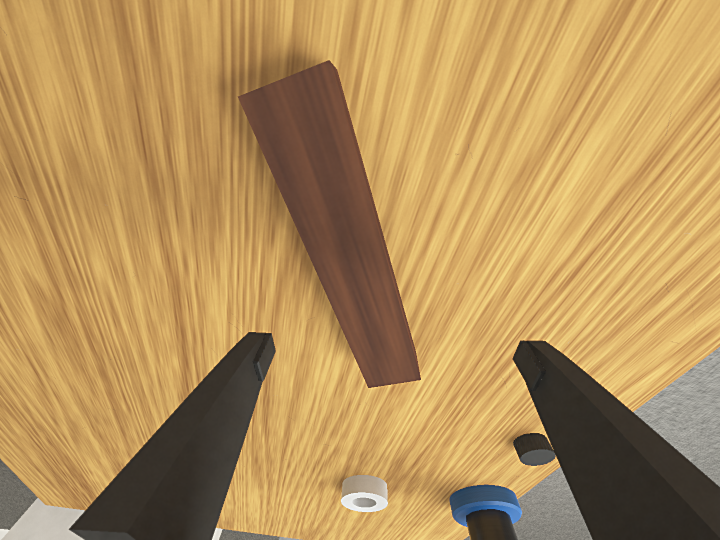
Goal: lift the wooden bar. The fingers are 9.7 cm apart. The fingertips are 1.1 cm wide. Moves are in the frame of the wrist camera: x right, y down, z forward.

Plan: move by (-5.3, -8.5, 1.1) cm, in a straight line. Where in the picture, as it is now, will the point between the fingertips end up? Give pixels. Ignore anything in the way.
(271, 148)

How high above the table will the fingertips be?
3.6 cm

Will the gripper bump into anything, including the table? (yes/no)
no

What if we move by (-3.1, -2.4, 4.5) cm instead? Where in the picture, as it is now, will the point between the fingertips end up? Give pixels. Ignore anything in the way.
(328, 280)

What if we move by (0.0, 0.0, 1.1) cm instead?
(389, 338)

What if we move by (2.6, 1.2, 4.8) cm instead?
(426, 342)

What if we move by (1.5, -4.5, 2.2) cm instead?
(418, 240)
